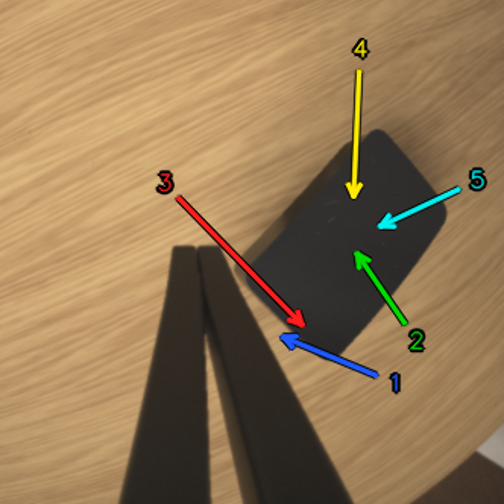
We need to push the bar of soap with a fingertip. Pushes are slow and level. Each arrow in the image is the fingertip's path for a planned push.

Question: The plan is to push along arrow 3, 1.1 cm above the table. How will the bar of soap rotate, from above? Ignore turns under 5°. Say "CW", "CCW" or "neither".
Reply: CCW
